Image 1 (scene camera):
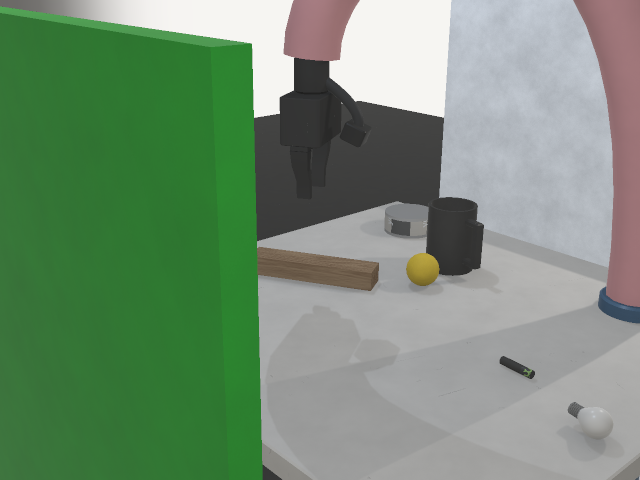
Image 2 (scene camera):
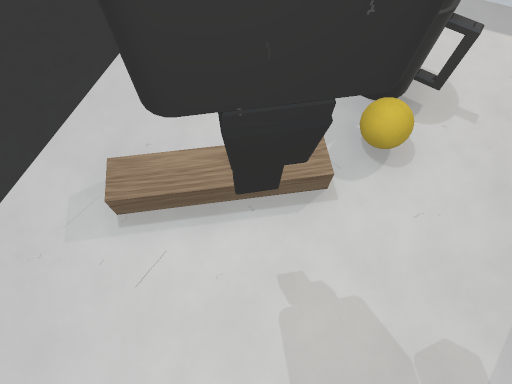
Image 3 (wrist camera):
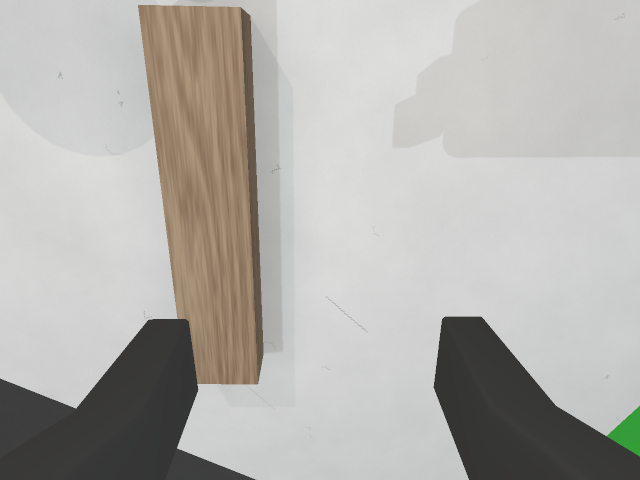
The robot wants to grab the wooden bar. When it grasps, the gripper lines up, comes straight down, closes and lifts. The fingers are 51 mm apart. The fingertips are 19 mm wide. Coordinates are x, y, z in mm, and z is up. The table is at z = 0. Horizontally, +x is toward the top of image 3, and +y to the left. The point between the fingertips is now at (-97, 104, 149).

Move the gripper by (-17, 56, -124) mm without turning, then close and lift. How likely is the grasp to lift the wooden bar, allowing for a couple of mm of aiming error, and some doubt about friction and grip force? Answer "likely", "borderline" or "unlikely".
borderline

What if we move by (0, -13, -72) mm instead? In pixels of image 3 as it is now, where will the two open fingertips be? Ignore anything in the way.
(282, 233) and (420, 232)

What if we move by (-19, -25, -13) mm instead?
(315, 385) and (514, 383)

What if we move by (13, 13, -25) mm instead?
(160, 254) and (362, 252)

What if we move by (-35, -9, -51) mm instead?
(268, 346) and (412, 345)

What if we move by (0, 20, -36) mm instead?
(157, 279) and (334, 277)

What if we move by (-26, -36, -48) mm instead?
(345, 331) and (495, 330)

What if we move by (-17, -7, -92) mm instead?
(272, 253) and (391, 252)
